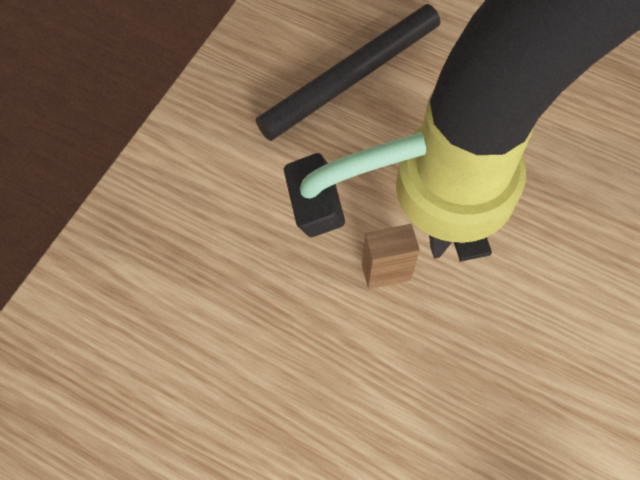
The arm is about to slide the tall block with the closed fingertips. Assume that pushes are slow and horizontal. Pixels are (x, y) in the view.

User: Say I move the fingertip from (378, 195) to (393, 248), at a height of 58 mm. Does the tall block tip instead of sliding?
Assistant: Yes
